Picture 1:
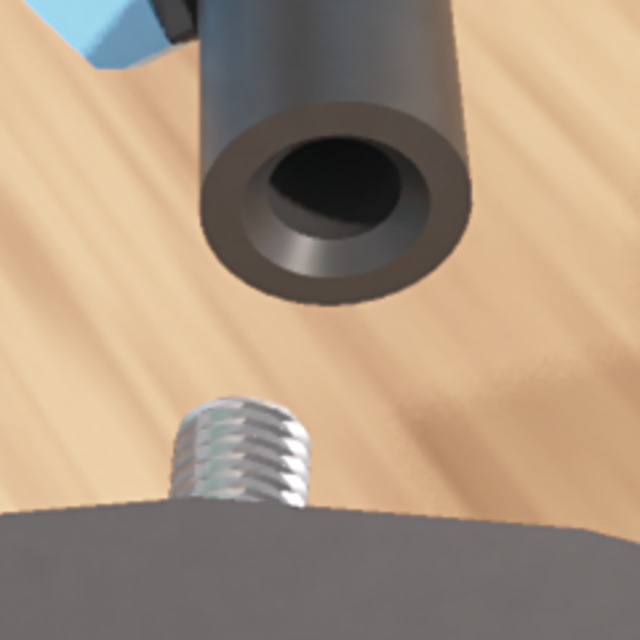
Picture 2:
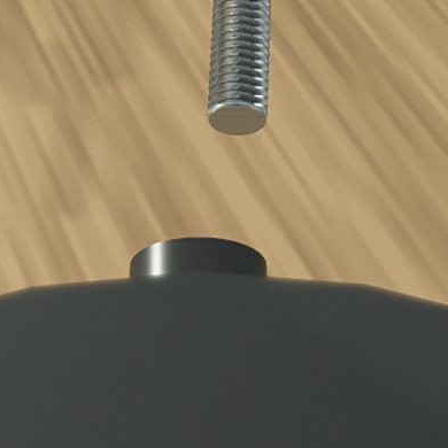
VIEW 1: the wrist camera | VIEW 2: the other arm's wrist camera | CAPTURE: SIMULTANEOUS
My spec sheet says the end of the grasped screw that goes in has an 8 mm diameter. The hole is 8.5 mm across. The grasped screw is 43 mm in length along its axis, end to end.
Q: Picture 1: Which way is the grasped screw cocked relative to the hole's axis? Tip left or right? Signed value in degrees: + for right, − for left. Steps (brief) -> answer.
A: Tip at [242, 439]
10 mm back along its center line: [232, 575]
If it were straight, that would be at [245, 576]
The difference has a component of 12.3 px left
At about 18.44 px/mm, that's 12.3 / 18.44 = 0.7 mm
Its rear end leans asin(0.7 / 10) = 4° that way, so its tip points right
Answer: 4
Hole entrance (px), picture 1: [335, 208]
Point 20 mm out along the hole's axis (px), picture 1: [348, 447]
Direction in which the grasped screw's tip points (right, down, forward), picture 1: [0.08, -0.77, 0.63]
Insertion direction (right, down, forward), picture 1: [0.01, -0.77, 0.63]
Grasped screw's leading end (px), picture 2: [237, 121]
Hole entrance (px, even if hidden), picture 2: [198, 268]
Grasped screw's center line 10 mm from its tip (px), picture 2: [239, 55]
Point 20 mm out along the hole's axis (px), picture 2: [197, 130]
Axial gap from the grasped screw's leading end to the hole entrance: 19.4 mm
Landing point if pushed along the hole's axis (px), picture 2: [240, 256]
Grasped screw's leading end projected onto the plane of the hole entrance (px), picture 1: [238, 208]
